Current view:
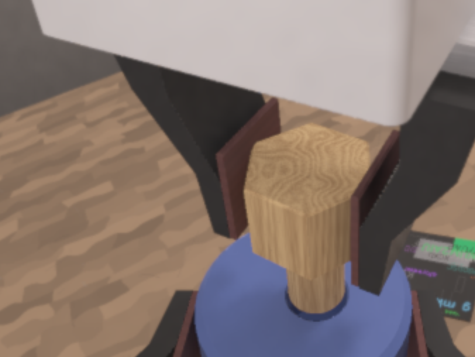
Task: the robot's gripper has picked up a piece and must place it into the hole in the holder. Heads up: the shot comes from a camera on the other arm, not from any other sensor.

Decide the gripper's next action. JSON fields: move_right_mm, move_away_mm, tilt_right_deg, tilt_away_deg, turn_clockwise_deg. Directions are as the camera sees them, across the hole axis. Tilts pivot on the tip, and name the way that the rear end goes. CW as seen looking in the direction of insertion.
{"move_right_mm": 0.1, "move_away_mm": 0.2, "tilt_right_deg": 1, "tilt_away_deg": 2, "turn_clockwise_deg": 0}

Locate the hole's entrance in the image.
(317, 293)

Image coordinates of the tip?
(316, 292)

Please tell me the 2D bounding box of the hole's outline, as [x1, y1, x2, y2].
[286, 268, 347, 319]

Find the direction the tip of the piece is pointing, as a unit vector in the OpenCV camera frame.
[0.02, 0.83, 0.55]

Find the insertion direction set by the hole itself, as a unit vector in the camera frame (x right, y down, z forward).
[0.00, 0.85, 0.53]

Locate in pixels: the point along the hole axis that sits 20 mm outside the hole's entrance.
(315, 234)

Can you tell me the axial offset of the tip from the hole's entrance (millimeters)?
0.3

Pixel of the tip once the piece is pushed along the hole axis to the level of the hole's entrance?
(316, 293)

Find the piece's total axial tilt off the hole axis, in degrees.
2

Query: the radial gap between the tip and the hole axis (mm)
0.2
